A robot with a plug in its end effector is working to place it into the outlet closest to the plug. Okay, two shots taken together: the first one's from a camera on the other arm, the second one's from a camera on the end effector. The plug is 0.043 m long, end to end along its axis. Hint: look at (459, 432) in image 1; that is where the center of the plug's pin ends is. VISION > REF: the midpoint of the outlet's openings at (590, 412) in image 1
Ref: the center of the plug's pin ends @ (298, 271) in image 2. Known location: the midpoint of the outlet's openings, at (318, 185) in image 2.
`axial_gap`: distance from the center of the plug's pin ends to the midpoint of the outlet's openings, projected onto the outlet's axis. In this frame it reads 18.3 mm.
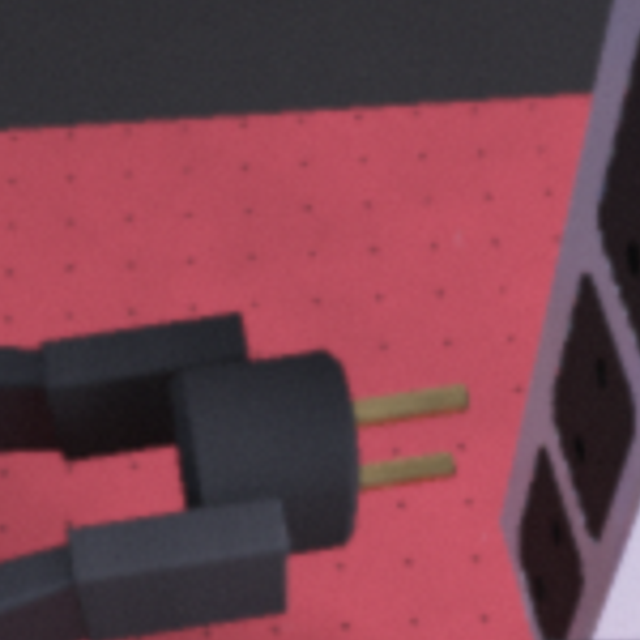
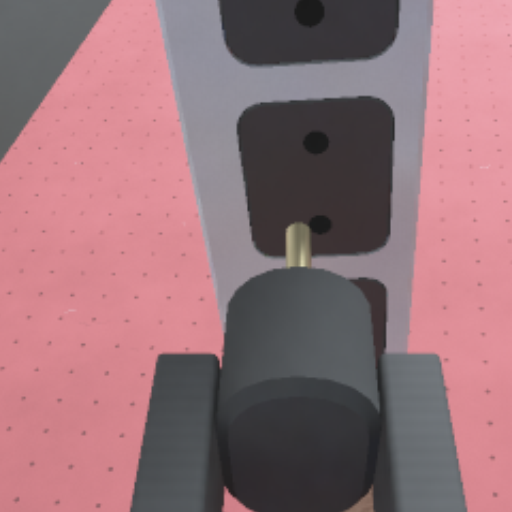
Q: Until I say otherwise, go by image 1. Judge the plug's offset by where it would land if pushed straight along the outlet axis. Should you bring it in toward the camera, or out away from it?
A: In toward the camera
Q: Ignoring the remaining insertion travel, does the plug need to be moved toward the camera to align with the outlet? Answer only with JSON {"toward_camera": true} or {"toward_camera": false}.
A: {"toward_camera": true}
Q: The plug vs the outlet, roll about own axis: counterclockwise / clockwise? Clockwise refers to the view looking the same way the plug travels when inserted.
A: clockwise
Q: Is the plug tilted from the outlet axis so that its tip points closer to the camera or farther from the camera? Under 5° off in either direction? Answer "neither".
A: neither
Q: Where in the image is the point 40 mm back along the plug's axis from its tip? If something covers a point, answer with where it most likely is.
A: (203, 472)
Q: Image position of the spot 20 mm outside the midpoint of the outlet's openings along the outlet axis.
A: (459, 432)
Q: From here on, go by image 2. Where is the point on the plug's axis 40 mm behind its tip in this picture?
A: (298, 447)
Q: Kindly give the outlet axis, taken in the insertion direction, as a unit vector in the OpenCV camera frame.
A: [0.00, -0.75, 0.66]
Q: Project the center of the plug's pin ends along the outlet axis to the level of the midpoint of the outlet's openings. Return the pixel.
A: (298, 212)
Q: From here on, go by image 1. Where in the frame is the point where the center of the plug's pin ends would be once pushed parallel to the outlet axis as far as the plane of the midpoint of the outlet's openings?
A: (575, 414)
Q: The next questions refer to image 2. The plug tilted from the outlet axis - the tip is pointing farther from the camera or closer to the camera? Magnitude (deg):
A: 0°
